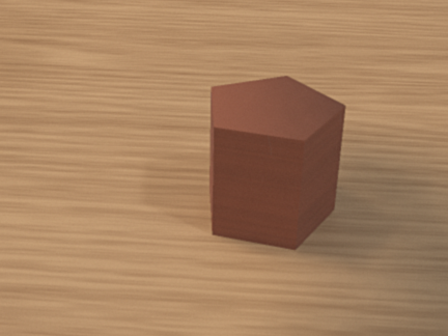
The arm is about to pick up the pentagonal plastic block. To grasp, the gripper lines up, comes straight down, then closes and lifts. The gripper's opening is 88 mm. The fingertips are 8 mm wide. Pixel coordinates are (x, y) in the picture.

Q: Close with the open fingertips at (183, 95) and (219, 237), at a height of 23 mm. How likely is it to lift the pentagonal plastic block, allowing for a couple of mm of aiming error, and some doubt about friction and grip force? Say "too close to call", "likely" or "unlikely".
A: too close to call
